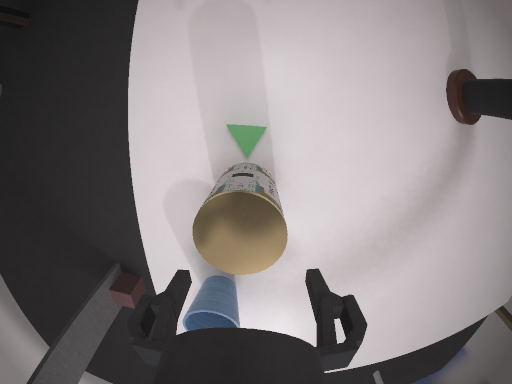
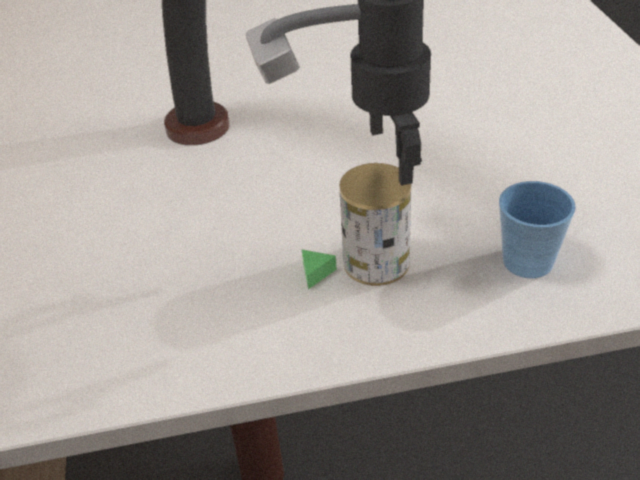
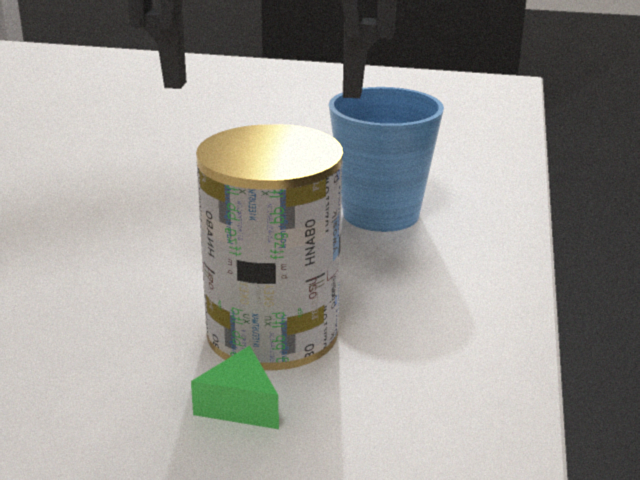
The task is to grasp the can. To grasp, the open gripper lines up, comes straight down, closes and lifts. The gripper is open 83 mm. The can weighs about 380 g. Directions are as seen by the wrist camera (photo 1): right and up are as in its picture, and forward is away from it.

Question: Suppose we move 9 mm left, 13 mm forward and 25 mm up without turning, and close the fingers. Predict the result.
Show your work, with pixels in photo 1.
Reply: Open fingertips: [182, 239] and [291, 238]
Their height above the table: 116 mm
Way in: clear.
Between the pads: nothing. They close 6 mm short of it.
Answer: The fingers miss it, and close on air.
